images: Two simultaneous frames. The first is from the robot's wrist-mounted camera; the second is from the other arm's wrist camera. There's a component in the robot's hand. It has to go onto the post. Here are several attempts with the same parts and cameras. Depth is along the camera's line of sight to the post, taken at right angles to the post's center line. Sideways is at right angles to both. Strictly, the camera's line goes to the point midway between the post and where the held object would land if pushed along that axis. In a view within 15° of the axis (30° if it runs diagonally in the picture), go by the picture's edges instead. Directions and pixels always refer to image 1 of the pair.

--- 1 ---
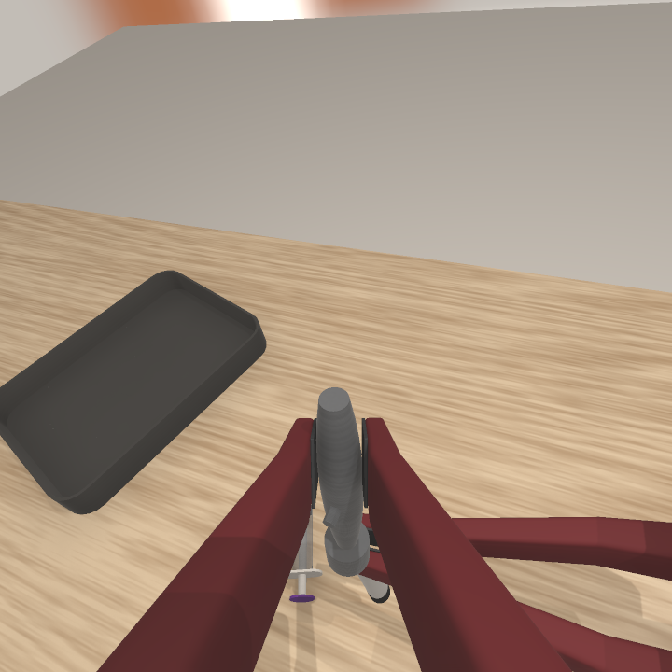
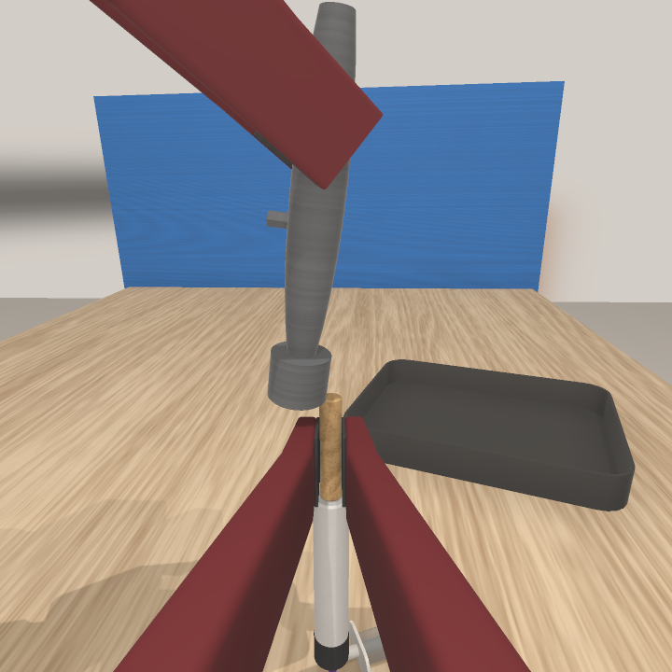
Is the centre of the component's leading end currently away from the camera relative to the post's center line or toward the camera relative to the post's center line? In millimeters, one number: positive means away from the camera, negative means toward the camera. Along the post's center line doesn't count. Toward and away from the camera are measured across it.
-8.3

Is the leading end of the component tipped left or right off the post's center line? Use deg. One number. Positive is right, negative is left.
-9.8

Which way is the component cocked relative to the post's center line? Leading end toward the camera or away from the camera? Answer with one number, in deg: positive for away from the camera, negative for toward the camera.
-0.1
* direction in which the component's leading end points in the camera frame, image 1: [0.06, 0.74, 0.67]
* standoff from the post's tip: 1.4 mm

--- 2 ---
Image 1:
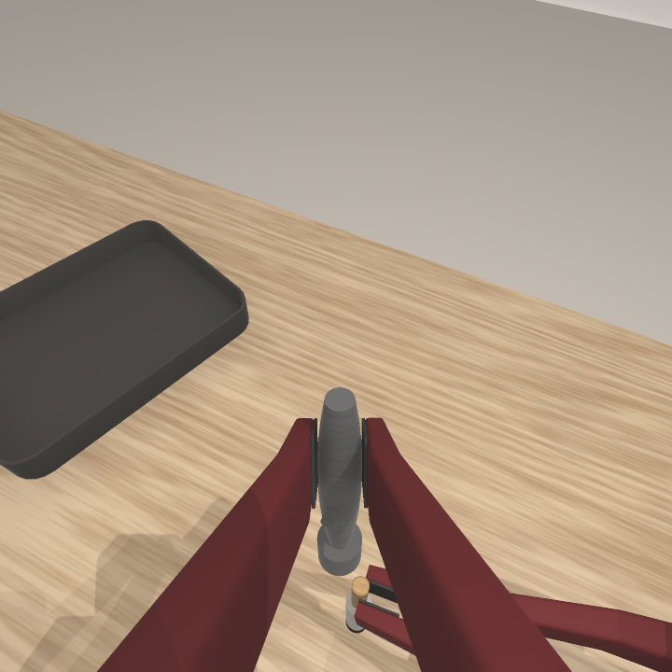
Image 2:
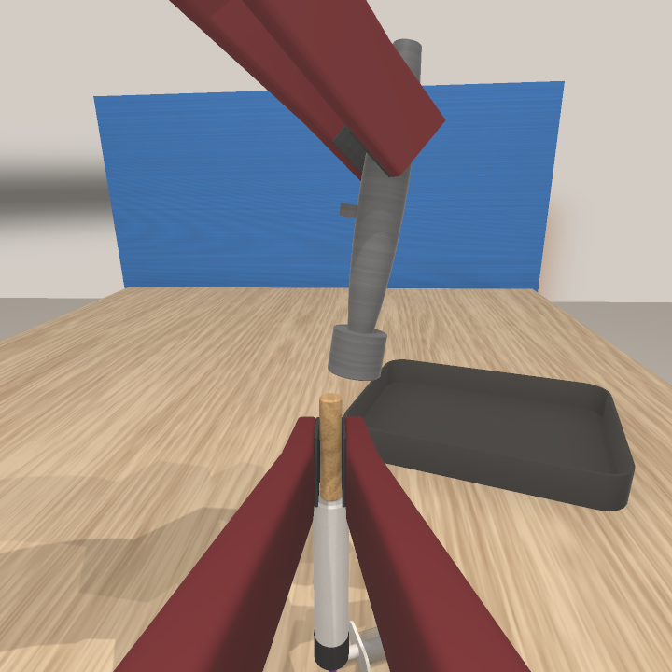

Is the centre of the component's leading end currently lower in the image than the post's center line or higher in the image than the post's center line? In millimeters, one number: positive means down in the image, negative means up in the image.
-9.5

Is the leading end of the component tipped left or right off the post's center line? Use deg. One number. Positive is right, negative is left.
-0.8

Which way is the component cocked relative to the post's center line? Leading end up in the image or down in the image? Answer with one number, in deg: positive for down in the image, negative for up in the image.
+8.8
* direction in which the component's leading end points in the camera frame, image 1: [0.00, 0.74, 0.68]
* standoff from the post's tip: 3.4 mm
